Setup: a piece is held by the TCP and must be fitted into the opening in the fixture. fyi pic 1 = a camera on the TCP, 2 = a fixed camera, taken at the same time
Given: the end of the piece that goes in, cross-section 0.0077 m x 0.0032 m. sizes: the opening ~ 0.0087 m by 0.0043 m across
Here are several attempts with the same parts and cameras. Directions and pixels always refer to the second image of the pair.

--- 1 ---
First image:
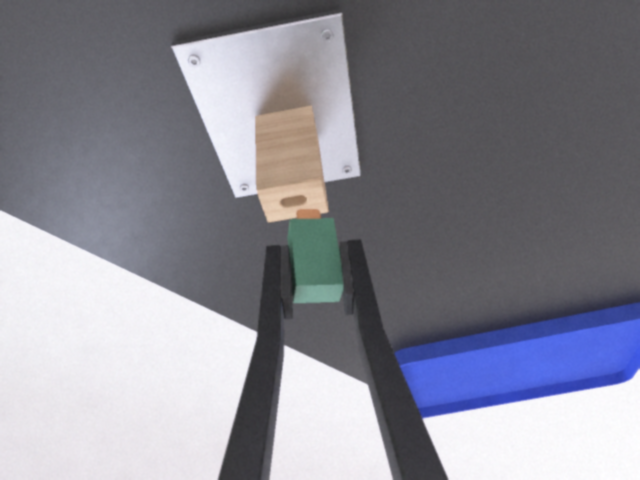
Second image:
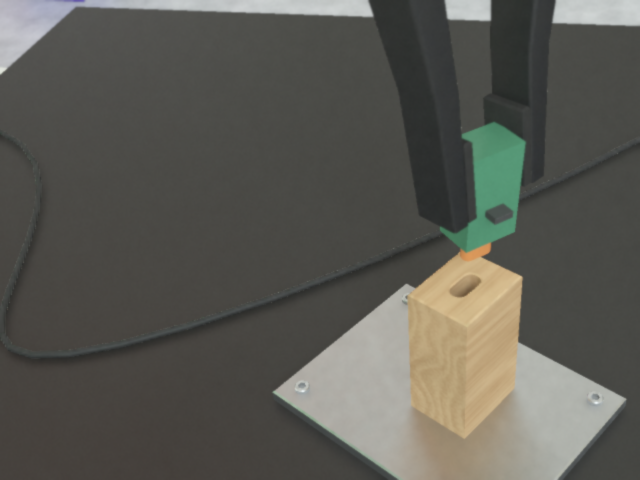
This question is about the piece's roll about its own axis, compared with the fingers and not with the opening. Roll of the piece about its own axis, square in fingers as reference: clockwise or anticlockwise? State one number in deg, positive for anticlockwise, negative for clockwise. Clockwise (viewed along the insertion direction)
-9.2
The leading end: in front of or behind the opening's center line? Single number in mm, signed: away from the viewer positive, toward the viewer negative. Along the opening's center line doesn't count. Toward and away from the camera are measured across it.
4
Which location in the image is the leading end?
[475, 253]
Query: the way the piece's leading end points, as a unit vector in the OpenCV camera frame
[0.04, 0.77, 0.63]

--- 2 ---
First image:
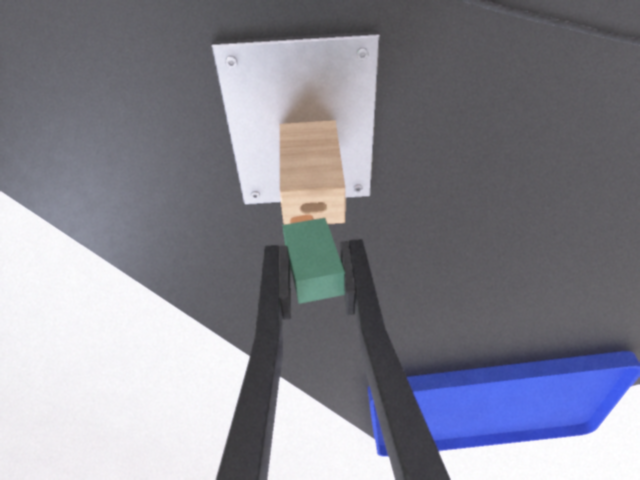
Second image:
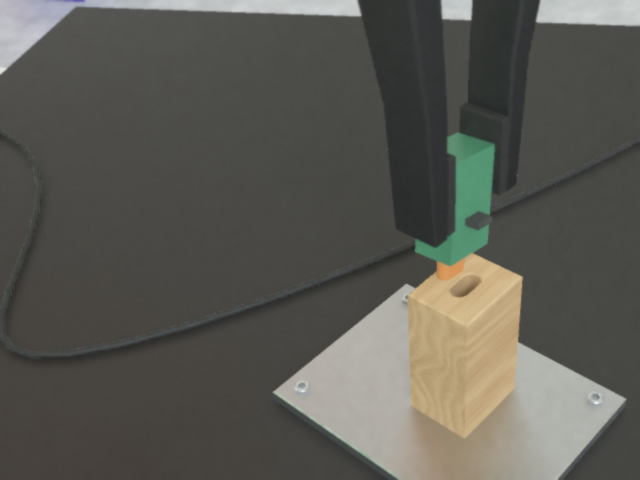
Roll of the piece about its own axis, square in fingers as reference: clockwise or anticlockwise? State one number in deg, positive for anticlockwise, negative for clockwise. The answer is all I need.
0.3
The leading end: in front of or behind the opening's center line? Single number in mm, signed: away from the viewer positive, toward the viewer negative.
-3
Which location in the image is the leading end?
[450, 273]
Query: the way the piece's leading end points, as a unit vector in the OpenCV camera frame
[0.03, 0.87, 0.49]
